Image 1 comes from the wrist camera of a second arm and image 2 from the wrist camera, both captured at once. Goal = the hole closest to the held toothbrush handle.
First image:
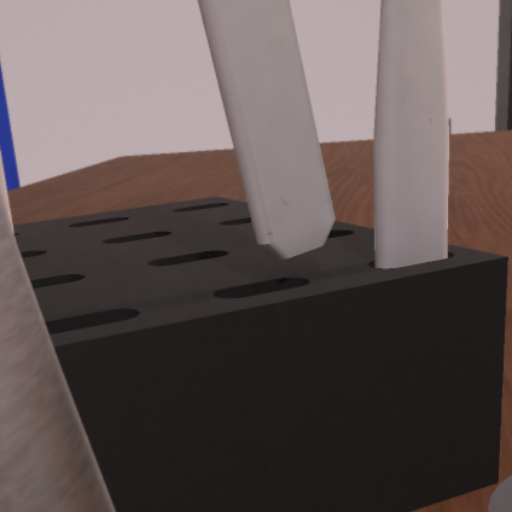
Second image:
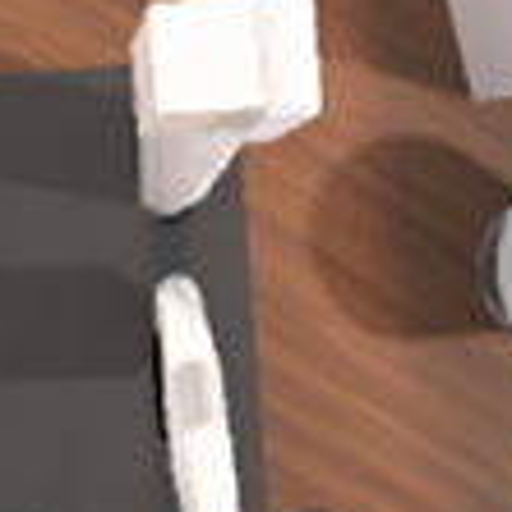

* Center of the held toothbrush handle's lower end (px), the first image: (301, 251)
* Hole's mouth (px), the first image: (261, 287)
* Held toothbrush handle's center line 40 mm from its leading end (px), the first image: (251, 34)
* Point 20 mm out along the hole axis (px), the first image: (255, 180)
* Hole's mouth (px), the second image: (182, 386)
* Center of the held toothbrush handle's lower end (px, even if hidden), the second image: (179, 327)
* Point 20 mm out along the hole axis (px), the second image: (198, 395)
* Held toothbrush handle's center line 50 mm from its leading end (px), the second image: (193, 405)
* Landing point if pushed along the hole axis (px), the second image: (175, 326)
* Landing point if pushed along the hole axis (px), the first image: (302, 279)

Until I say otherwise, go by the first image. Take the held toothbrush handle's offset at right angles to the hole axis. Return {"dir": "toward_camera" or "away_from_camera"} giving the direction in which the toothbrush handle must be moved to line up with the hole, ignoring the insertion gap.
{"dir": "toward_camera"}

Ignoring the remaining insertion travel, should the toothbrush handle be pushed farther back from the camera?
No.

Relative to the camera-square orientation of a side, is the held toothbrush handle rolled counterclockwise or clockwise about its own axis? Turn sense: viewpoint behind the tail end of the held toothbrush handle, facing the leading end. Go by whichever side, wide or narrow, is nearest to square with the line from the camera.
Counterclockwise

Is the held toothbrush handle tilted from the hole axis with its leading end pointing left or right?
Right

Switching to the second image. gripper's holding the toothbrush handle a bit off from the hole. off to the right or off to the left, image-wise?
to the left

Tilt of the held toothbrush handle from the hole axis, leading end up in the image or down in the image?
Up
